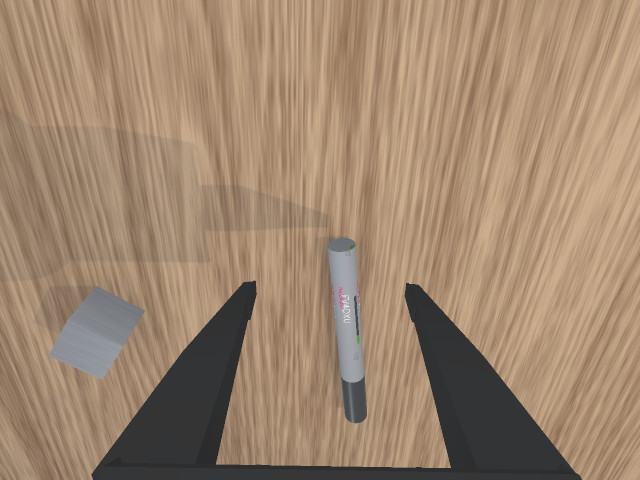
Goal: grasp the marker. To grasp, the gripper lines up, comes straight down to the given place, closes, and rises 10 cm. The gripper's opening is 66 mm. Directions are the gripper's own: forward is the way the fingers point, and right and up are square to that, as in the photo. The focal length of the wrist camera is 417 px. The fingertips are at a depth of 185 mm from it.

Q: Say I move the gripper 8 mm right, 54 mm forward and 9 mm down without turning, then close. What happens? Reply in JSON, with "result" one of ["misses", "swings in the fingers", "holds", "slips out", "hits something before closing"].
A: {"result": "holds"}

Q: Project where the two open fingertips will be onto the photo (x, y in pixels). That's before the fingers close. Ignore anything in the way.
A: [286, 245] and [402, 247]
